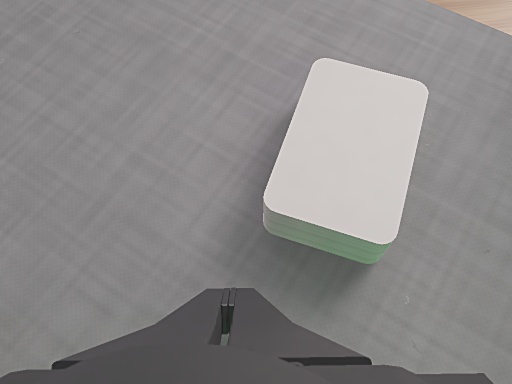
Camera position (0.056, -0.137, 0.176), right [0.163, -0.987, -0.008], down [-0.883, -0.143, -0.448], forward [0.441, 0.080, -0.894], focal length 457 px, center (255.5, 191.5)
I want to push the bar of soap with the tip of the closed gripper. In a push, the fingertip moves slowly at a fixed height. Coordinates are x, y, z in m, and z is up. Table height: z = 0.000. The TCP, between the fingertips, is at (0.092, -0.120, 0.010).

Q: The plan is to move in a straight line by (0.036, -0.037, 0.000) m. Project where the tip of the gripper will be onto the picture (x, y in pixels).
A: (339, 224)

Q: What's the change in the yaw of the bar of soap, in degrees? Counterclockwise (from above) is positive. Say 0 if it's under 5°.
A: 13
